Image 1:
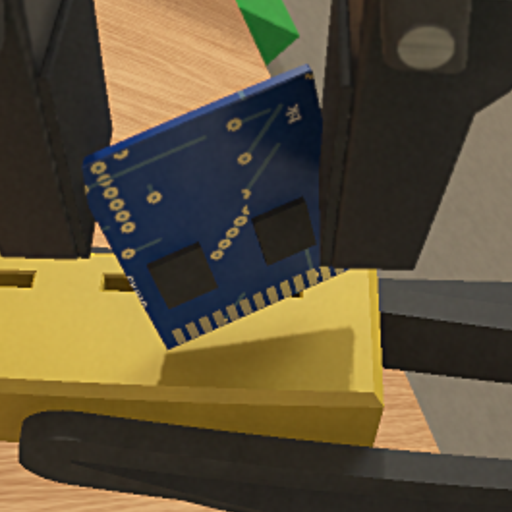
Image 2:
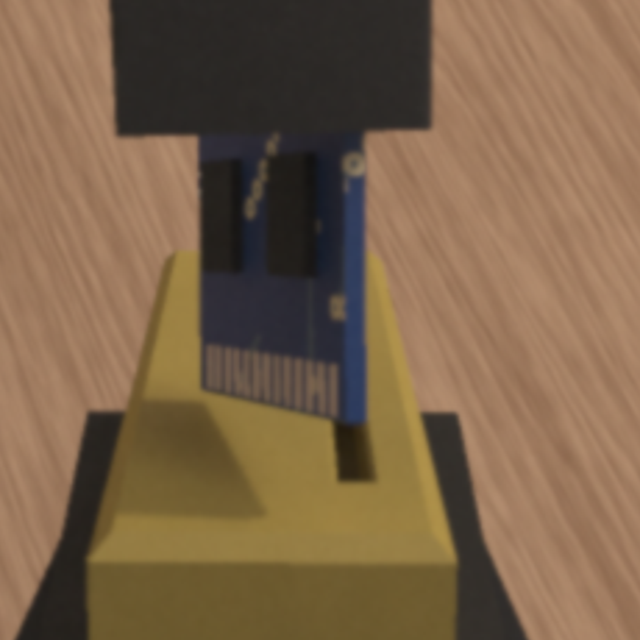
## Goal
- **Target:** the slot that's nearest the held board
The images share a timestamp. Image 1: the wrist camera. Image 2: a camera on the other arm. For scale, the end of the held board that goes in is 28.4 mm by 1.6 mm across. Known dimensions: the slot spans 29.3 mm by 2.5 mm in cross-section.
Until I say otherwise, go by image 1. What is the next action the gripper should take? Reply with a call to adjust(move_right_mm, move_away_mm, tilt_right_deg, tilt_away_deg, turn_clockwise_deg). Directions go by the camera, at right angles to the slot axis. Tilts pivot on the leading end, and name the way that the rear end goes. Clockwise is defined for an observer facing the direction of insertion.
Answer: adjust(-8.2, 6.4, 12, 0, 23)

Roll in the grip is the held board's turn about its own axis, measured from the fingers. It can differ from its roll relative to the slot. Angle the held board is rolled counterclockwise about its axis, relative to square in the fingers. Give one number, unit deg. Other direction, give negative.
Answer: 23
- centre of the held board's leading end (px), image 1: (259, 305)
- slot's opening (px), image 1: (201, 285)
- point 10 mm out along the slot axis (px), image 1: (198, 244)
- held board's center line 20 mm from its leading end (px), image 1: (226, 217)
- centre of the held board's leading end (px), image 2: (275, 405)
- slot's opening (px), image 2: (347, 418)
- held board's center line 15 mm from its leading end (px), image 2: (274, 208)
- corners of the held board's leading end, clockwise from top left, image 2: (200, 391), (218, 390), (367, 423), (346, 424)
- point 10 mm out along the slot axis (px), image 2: (348, 299)
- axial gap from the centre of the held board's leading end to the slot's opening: 3.8 mm
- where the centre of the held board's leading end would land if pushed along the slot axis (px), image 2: (275, 453)
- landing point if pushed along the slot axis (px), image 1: (258, 320)

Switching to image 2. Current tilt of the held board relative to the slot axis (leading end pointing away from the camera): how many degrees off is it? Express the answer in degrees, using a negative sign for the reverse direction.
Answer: -12
